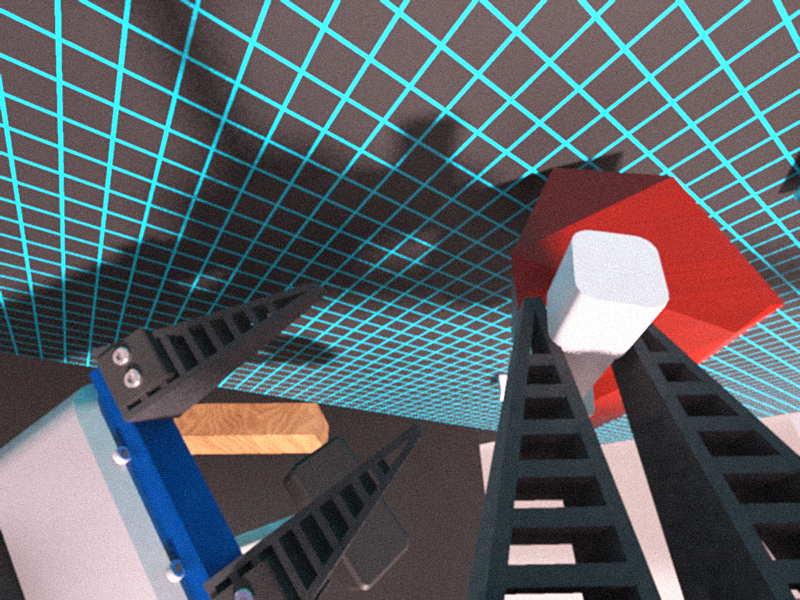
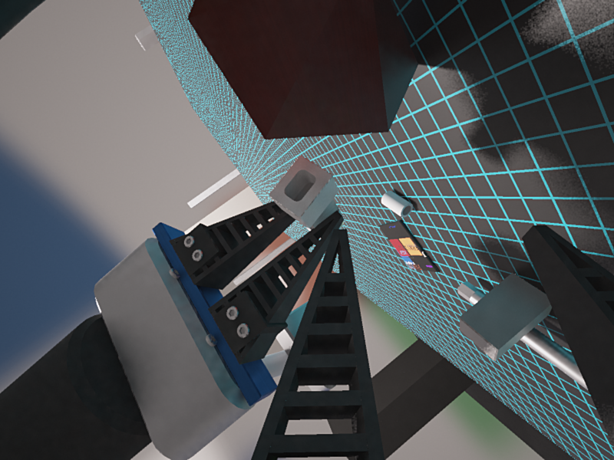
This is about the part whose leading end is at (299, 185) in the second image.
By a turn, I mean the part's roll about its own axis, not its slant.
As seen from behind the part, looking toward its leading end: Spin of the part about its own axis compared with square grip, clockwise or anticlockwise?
Clockwise
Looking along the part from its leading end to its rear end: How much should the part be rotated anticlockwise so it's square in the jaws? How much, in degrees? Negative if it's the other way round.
-13
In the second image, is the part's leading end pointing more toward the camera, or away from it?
Toward
